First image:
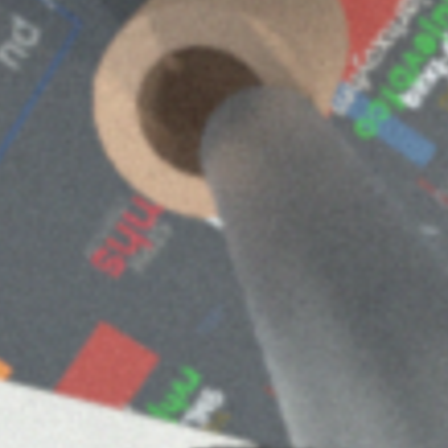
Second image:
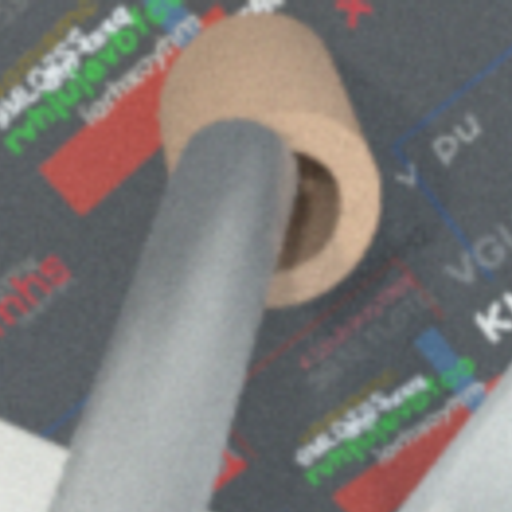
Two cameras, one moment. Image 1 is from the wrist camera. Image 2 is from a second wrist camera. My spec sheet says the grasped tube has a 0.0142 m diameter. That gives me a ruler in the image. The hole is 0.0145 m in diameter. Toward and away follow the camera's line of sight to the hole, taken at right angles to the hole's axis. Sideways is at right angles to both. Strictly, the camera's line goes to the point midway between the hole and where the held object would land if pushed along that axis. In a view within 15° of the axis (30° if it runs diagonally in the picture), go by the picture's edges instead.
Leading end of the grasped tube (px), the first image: (268, 154)
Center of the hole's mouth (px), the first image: (204, 113)
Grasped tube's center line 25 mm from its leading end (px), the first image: (292, 195)
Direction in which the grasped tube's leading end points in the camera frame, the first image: [-0.24, -0.33, 0.91]
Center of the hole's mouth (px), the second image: (280, 213)
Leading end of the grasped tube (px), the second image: (236, 179)
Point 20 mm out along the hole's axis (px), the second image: (304, 291)
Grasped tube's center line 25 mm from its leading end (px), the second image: (197, 298)
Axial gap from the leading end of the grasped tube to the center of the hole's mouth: 2.2 mm
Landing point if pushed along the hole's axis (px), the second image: (234, 171)
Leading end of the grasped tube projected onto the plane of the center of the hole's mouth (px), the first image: (271, 147)

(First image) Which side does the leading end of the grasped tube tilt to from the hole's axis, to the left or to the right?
Left

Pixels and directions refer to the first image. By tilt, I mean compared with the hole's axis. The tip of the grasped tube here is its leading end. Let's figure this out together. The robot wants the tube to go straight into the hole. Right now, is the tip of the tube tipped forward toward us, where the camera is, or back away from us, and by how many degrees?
Back away from us, 14.8 degrees.

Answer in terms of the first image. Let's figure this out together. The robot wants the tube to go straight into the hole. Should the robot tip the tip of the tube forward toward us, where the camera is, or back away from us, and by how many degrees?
Forward toward us, 14.8 degrees.

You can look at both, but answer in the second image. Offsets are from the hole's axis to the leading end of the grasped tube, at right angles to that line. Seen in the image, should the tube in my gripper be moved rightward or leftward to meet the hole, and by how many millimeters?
Rightward, 3.7 mm
